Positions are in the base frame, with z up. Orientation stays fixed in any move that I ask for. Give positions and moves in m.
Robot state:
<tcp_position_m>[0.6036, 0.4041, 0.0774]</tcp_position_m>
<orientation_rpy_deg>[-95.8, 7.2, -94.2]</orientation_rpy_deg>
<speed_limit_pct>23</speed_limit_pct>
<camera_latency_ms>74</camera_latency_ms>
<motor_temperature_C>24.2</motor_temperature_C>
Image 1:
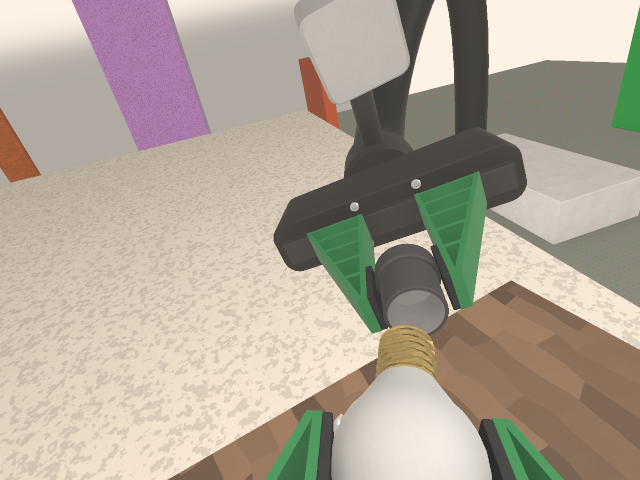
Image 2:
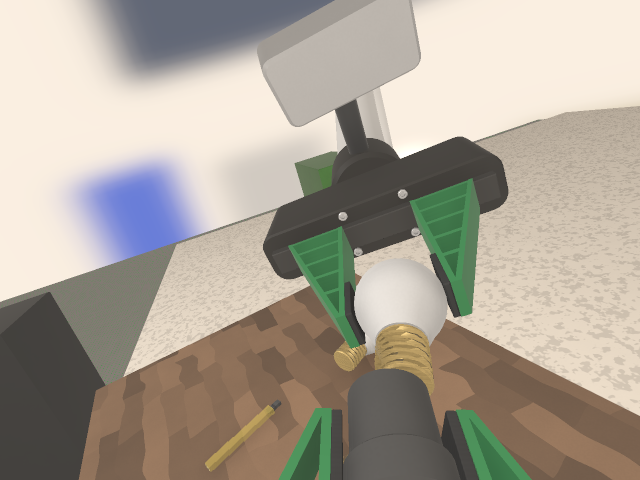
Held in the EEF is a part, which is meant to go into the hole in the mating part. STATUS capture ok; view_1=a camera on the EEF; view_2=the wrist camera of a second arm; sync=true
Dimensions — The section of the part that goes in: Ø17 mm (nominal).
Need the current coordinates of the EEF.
[0.6036, 0.4041, 0.0774]
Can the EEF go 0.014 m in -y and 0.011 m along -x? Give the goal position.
[0.5926, 0.3901, 0.0774]
